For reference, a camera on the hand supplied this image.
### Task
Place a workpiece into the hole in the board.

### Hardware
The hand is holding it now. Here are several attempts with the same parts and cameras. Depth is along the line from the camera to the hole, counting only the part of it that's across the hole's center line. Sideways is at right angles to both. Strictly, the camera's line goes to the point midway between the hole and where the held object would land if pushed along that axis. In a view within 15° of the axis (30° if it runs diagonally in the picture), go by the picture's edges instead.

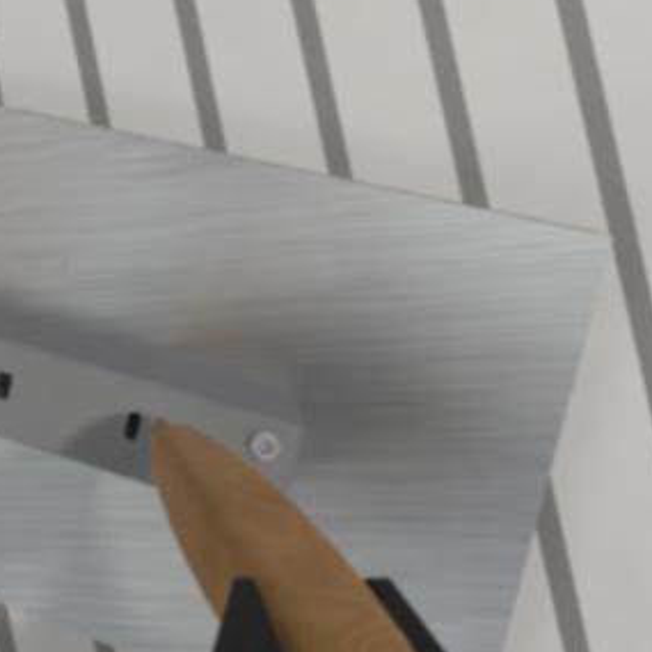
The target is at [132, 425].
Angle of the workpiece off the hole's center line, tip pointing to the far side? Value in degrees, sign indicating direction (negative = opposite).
0

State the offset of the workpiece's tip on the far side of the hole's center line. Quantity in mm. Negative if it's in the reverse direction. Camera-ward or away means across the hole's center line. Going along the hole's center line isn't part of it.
-3.2

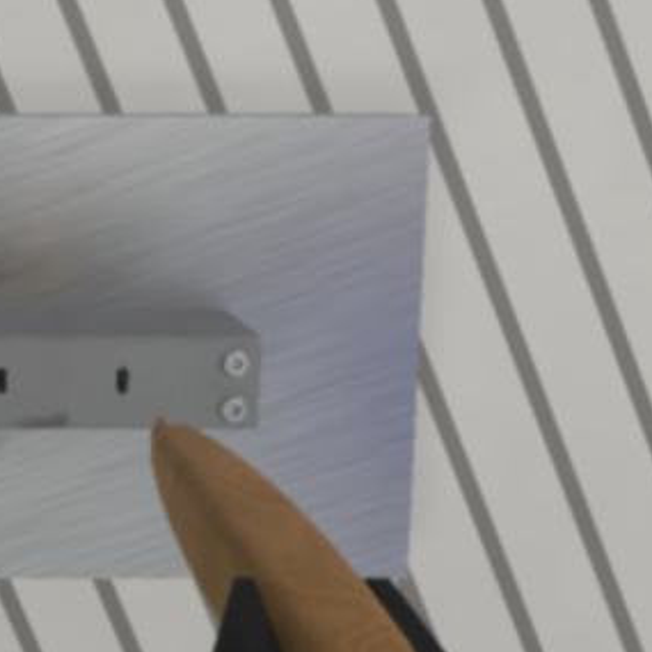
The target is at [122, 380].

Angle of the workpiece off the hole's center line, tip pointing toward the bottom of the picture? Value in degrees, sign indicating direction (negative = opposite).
0

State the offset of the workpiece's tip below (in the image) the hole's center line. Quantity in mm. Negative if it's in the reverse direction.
0.0

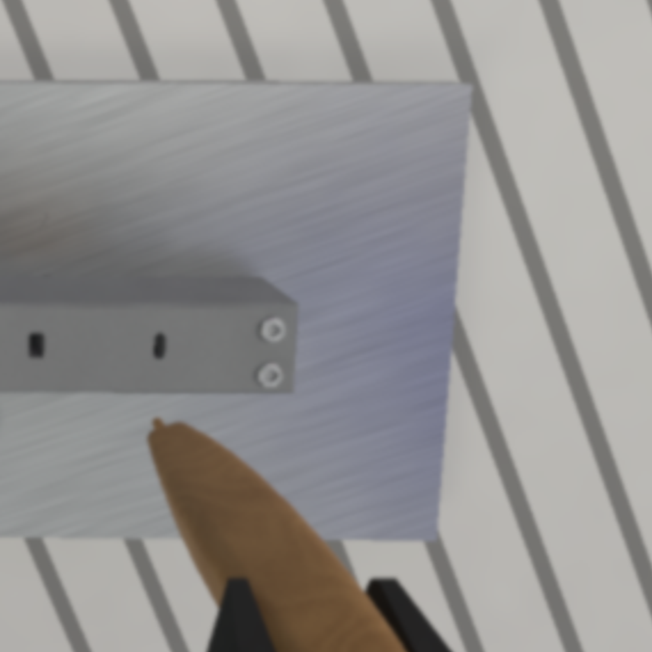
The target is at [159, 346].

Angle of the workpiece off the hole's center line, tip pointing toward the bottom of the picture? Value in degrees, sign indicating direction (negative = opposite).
+2

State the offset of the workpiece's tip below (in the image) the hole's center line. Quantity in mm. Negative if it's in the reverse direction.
+5.1

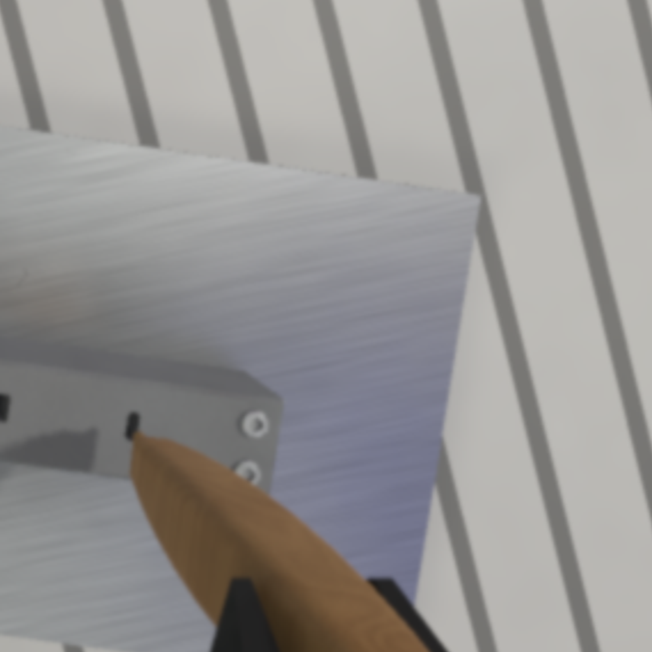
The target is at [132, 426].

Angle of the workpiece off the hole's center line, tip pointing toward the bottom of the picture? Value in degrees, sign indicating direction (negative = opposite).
0

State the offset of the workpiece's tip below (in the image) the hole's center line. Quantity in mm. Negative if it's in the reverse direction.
-0.3

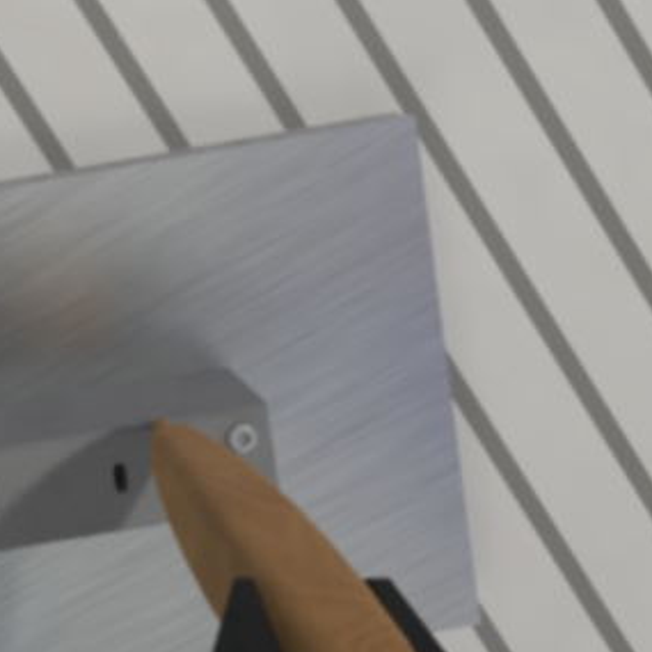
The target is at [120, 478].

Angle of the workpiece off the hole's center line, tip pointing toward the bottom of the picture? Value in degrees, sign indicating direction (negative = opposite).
0

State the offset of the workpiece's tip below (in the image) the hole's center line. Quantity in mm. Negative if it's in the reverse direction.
-9.2

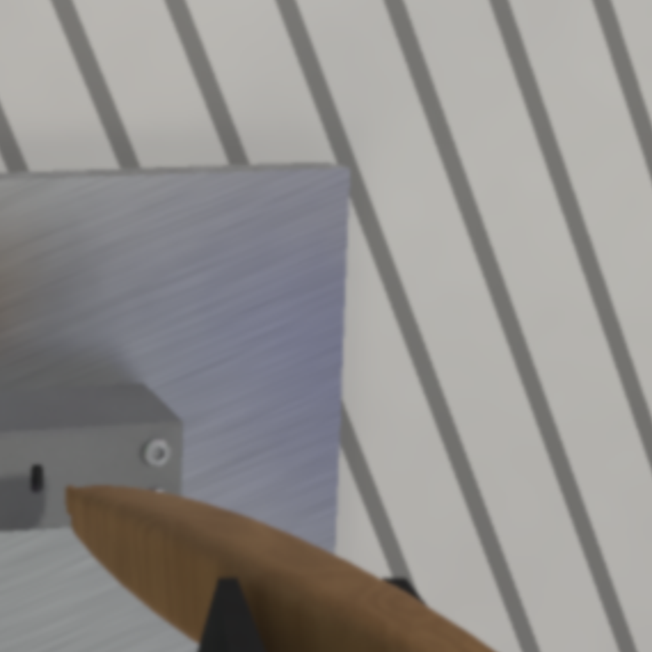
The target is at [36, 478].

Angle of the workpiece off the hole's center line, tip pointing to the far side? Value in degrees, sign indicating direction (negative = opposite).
+6

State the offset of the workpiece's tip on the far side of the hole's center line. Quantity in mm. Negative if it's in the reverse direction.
+1.8

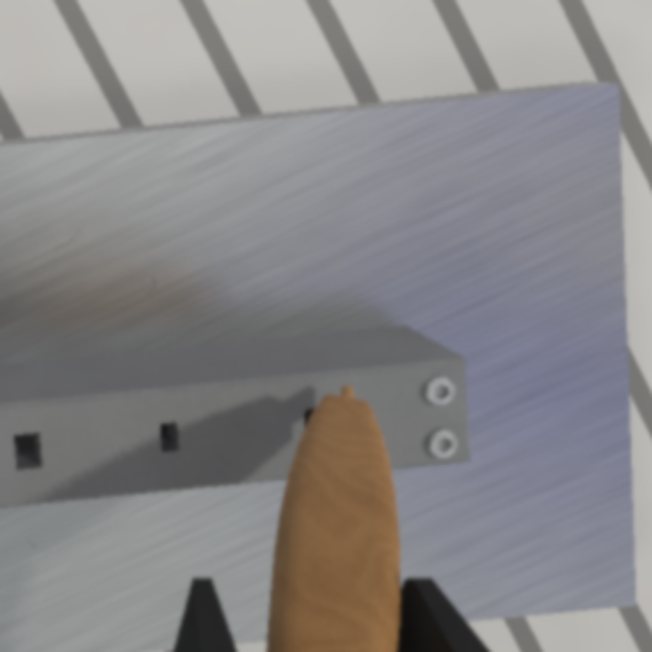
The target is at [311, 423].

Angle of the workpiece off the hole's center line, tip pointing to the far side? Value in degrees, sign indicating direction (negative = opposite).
+17

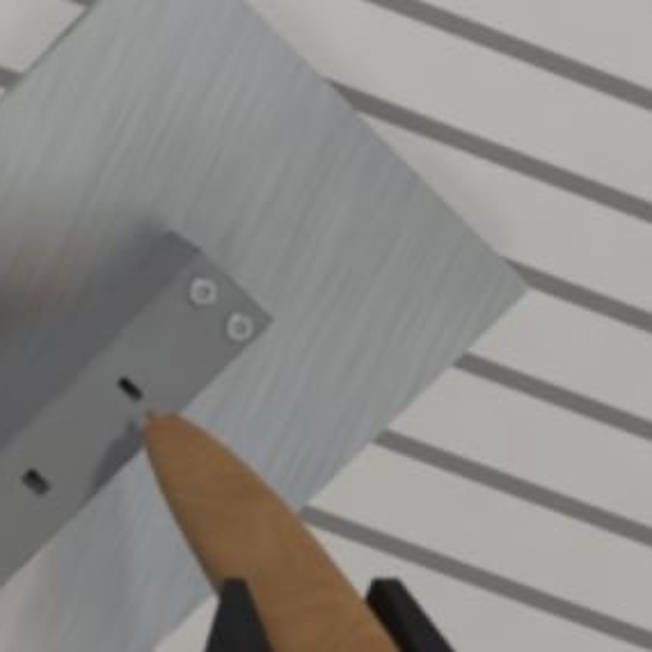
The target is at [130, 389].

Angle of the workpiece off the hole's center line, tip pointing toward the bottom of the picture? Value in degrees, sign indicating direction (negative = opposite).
-2

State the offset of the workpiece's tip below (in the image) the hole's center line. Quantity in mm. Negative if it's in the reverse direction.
+1.9
